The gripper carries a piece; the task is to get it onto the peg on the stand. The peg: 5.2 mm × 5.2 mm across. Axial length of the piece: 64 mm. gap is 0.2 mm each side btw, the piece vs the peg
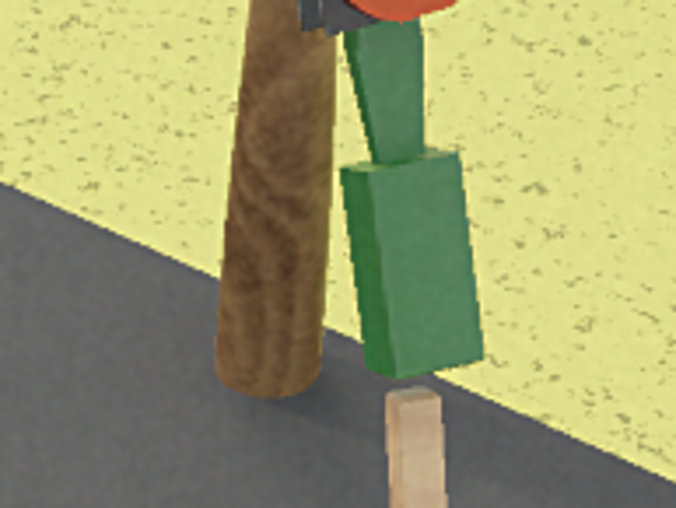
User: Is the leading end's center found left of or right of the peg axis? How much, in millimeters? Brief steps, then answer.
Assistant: Leading end at (425, 365), peg at (412, 391)
Gap along the axis ≈ 3.2 mm
Pushed straight on, it lands at (426, 392)
Its miss has a component of 14.4 px right
Scale that way ≈ 8.48 px/mm
Offset = 14.4 / 8.48 = 1.7 mm
So: Right, 1.7 mm
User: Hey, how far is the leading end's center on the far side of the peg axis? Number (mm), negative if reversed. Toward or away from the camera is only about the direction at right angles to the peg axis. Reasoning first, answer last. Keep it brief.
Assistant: Leading end at (425, 365), peg at (412, 391)
Gap along the axis ≈ 3.2 mm
Pushed straight on, it lands at (426, 392)
Its miss has a component of 1.5 px towards the camera
Scale that way ≈ 1.87 px/mm
Offset = 1.5 / 1.87 = 0.8 mm
So: -0.8
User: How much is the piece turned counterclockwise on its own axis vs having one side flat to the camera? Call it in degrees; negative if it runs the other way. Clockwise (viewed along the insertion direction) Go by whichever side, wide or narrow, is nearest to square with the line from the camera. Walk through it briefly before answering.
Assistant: Across its leading end, its midline runs from (379, 375) to (470, 355)
Square to the camera, that would run from (377, 373) to (474, 357)
So it's rolled about 19° counterclockwise
So: 19
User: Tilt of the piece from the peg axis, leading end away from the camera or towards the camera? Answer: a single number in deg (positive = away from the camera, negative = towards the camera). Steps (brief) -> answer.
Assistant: If it were straight, the piece would be seen about 78° from end-on
It's seen about 80° from end-on
Its tail end leans 80 - 78 = 2° away from the camera, so its leading end points towards the camera
So: -2
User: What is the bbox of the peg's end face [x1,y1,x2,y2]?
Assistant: [390, 386, 433, 397]
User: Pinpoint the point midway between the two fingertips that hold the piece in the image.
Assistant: (399, 9)
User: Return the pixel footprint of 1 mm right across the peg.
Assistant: 8.5
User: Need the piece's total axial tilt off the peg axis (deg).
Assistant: 5°
